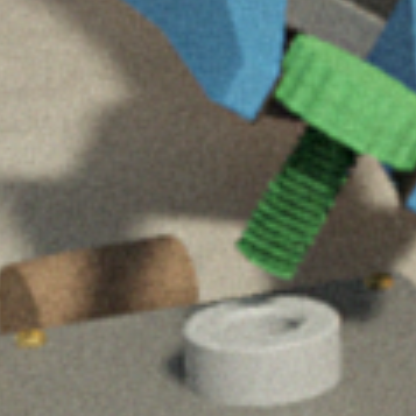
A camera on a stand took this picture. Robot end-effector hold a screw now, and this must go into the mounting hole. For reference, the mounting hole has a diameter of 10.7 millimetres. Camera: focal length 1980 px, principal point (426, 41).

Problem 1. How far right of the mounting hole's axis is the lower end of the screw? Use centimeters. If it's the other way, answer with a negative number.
0.07

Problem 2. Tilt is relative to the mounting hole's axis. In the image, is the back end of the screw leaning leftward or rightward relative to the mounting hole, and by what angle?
Rightward, 33°

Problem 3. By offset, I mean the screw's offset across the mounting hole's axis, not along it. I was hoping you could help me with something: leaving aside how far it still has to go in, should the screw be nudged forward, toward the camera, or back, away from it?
forward

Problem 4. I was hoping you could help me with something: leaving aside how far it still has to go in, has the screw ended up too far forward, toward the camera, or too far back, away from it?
back
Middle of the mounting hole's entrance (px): (261, 321)
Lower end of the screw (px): (262, 260)
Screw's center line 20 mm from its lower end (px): (331, 143)
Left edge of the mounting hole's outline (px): (223, 324)
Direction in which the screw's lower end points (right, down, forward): [-0.51, 0.86, 0.10]
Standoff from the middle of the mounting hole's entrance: 0.73 cm
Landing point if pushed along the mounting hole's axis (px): (265, 308)
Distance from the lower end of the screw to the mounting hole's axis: 0.53 cm
